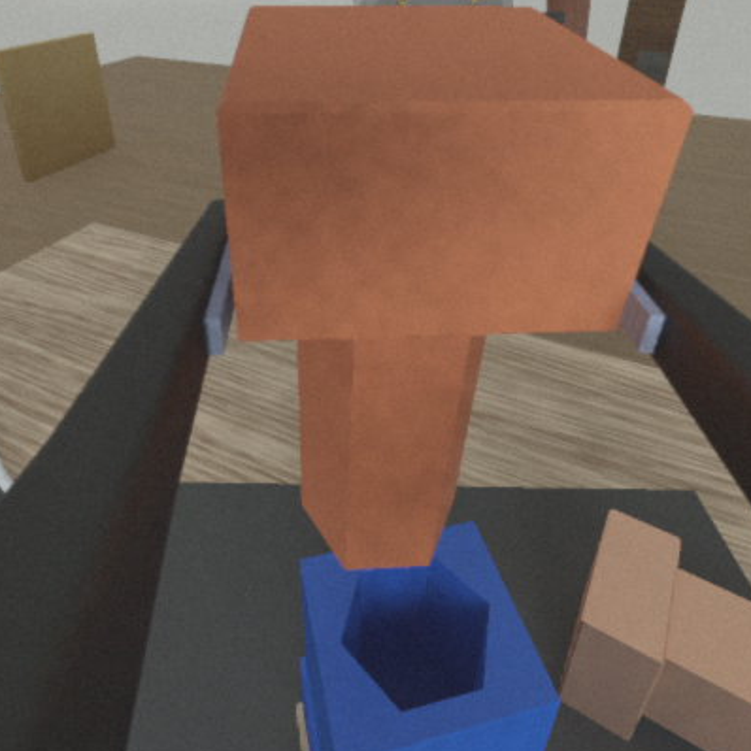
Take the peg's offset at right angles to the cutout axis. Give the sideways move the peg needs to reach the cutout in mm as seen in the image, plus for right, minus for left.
+12 mm
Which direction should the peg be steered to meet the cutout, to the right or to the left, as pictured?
It should be steered to the right.
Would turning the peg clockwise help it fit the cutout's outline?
No.
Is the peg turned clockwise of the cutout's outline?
Yes.
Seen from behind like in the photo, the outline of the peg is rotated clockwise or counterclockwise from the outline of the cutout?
clockwise
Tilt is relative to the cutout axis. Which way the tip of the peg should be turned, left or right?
It should be turned to the right.
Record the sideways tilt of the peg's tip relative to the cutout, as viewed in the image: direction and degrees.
Left, 2°
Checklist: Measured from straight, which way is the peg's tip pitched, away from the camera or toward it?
The tip is pitched 4° away from the camera.
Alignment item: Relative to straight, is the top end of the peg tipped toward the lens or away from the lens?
The top end is tipped 4° toward the lens.
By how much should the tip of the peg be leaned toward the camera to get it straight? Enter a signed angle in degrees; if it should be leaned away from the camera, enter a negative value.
4°
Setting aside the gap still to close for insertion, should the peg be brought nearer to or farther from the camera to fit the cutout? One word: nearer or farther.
nearer
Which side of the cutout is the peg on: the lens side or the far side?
the far side
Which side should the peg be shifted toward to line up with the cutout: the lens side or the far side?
the lens side
